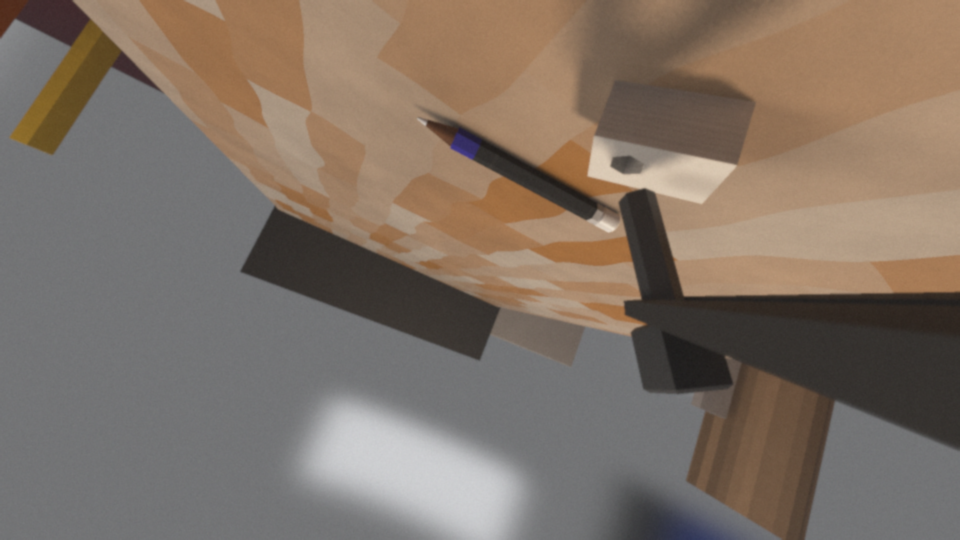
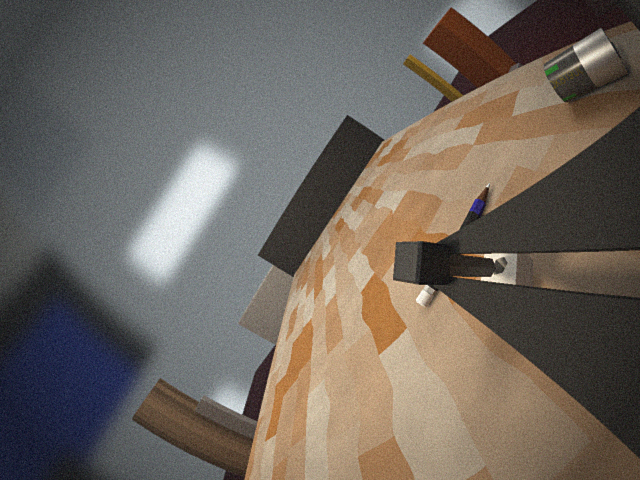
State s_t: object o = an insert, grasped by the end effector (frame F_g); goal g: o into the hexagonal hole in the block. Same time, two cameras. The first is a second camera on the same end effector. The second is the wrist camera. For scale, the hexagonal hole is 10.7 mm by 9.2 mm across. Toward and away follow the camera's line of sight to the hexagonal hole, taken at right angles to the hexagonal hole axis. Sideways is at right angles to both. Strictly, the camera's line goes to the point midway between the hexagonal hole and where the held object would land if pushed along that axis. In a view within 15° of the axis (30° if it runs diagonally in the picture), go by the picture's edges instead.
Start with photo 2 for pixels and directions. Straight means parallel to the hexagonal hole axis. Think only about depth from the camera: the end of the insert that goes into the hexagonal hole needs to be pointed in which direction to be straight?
Toward the camera
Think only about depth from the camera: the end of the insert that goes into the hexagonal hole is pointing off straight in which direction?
Away from the camera
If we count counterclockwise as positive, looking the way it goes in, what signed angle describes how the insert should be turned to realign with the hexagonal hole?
16°
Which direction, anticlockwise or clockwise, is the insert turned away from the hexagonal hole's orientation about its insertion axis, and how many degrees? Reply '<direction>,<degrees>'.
clockwise,16
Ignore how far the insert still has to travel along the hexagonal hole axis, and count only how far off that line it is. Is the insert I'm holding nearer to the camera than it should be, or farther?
It's nearer than it should be.
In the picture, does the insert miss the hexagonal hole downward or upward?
It misses downward in the picture.
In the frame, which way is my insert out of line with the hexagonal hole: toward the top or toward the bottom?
bottom
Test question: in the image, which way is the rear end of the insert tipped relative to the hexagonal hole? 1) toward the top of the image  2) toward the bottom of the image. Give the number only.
2
